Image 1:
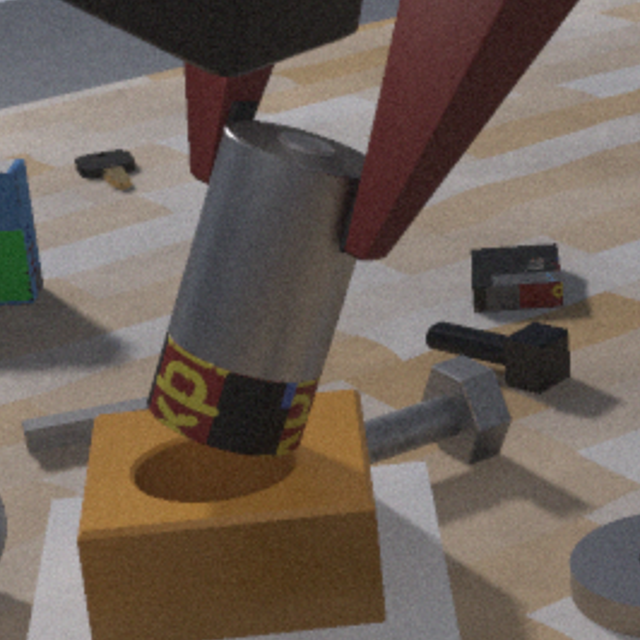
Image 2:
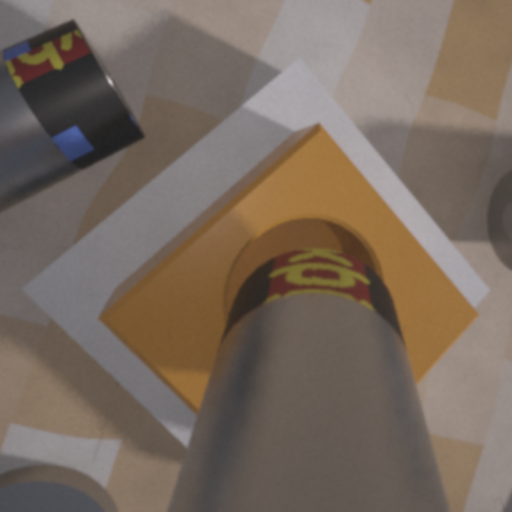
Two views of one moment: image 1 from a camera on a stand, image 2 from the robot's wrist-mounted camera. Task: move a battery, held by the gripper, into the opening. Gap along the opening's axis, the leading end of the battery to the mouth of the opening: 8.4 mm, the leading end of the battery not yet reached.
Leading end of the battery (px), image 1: [223, 422]
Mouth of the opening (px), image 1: [214, 464]
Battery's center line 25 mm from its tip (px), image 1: [256, 312]
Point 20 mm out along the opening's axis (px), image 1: [203, 376]
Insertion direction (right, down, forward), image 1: [0.07, 0.92, 0.38]
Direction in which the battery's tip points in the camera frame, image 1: [-0.30, 0.91, 0.29]
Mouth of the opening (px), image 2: [307, 296]
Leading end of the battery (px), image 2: [313, 324]
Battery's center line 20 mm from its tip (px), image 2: [312, 395]
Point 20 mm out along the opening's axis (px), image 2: [334, 324]
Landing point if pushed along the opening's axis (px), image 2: [304, 312]
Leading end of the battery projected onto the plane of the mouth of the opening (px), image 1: [228, 459]
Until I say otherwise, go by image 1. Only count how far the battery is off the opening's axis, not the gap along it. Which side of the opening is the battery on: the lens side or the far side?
the far side
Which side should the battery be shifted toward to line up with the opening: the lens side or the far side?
the lens side
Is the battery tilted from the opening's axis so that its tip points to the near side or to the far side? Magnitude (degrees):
1° to the near side
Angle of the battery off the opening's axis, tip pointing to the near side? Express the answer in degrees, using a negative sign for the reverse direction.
1
